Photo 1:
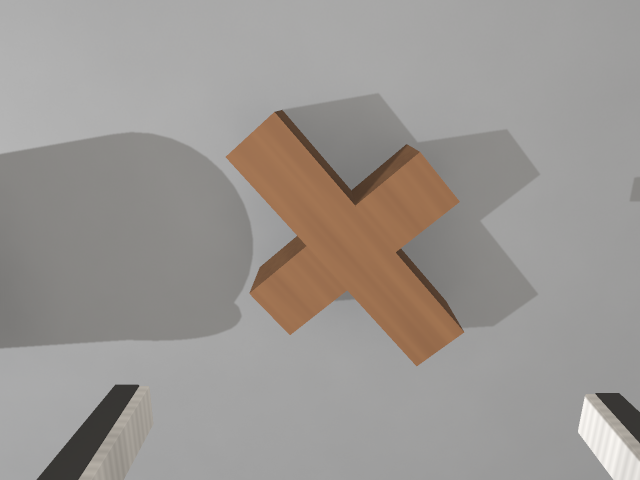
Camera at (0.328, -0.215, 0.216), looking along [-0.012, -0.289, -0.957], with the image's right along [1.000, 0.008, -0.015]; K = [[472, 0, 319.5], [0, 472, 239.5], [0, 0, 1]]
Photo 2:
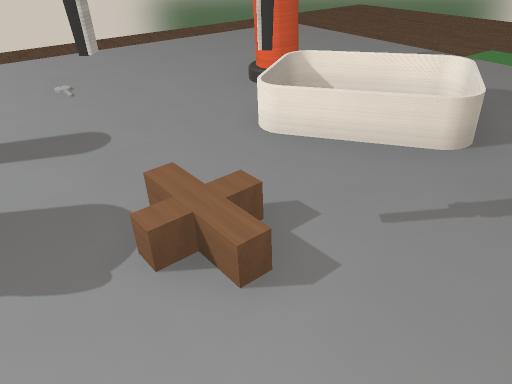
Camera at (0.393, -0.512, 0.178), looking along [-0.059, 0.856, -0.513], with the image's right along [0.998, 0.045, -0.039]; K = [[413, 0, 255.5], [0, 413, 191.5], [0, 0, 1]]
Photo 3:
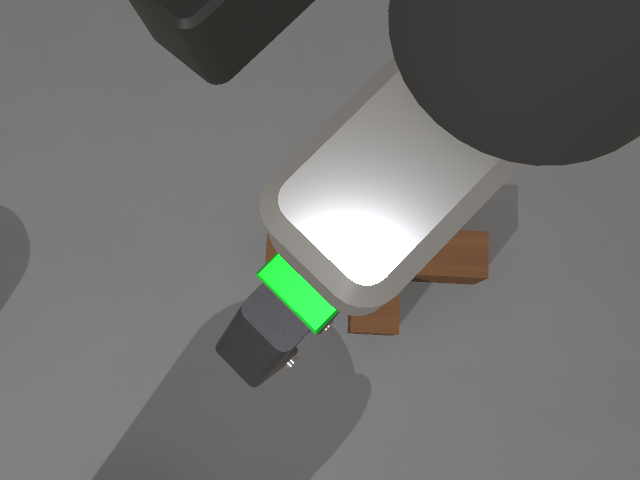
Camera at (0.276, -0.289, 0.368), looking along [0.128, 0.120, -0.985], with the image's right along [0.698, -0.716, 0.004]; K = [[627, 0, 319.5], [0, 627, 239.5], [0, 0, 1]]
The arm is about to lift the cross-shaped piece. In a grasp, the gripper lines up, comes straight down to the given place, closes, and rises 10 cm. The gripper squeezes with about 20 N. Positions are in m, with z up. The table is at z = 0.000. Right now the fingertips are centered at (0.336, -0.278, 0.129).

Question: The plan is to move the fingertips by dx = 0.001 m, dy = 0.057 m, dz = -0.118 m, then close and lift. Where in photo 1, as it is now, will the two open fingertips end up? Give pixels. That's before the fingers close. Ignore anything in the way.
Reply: (242, 112) and (459, 115)

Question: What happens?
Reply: A finger catches its edge, and pushes it aside.

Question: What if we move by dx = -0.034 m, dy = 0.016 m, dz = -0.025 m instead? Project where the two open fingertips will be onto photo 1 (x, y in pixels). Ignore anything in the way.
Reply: (48, 287) and (406, 292)

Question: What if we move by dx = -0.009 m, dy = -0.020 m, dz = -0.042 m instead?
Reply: (178, 373) and (471, 378)
